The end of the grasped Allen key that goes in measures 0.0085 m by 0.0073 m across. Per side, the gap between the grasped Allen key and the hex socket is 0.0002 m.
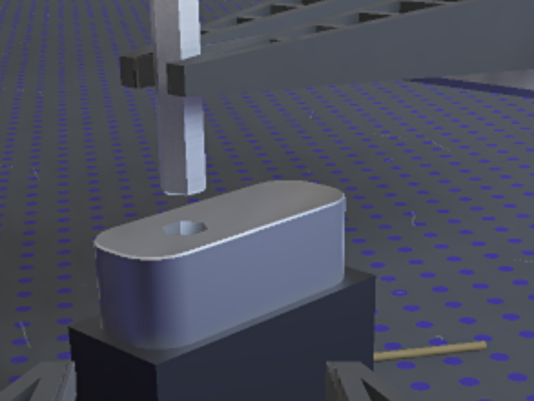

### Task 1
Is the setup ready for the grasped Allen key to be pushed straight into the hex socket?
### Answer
Yes. It's lined up and straight, so slide it straight in.
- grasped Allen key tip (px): [183, 190]
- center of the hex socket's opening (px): [185, 228]
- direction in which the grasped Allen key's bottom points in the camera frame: [0.04, 0.90, 0.44]
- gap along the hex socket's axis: 7.0 mm
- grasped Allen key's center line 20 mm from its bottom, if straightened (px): [177, 74]
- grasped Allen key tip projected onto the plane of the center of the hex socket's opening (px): [185, 228]
